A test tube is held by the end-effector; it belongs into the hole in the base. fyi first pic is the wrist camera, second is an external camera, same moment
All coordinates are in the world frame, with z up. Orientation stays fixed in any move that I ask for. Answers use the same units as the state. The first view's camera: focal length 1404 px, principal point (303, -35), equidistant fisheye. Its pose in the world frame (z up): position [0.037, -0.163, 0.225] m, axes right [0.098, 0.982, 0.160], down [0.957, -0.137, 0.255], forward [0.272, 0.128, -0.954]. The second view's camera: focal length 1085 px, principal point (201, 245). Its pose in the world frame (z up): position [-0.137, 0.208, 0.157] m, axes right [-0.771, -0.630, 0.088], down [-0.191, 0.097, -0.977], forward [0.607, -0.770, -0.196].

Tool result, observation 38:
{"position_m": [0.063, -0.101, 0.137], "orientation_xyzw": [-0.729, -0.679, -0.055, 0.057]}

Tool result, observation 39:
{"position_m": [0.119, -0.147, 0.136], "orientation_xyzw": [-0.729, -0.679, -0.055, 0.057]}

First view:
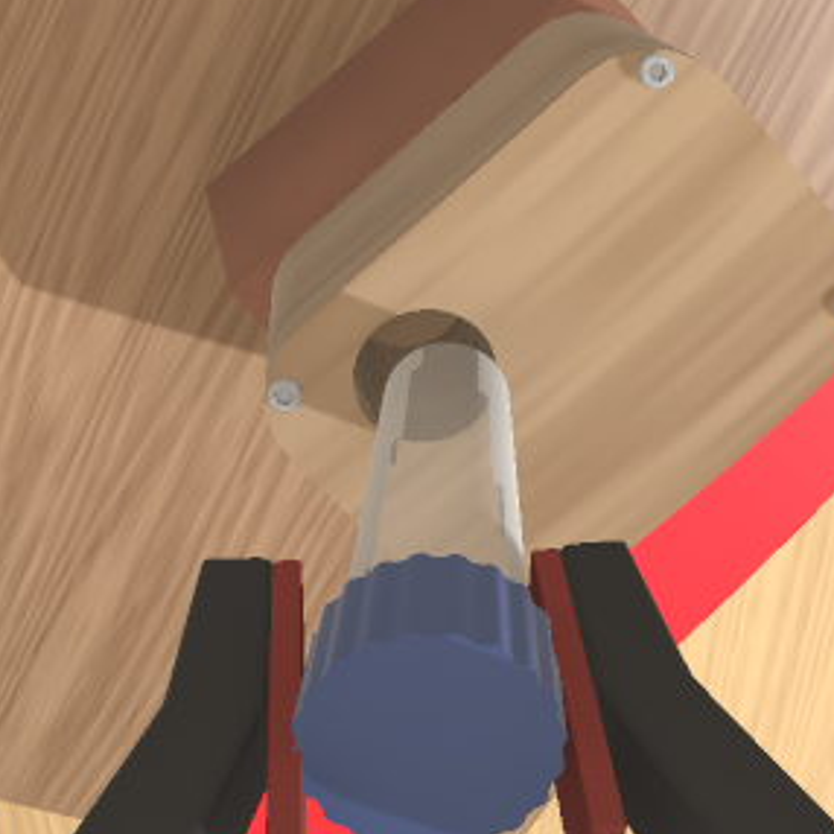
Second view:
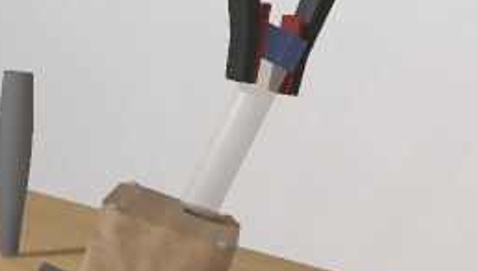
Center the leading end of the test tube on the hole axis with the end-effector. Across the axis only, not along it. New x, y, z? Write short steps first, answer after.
Now at [0.119, -0.147, 0.136]
Move by [-0.003, -0.002, -0.001]
x: 0.119 - 0.003 = 0.116
y: -0.147 - 0.002 = -0.149
z: 0.136 - 0.001 = 0.135
Answer: [0.116, -0.149, 0.135]
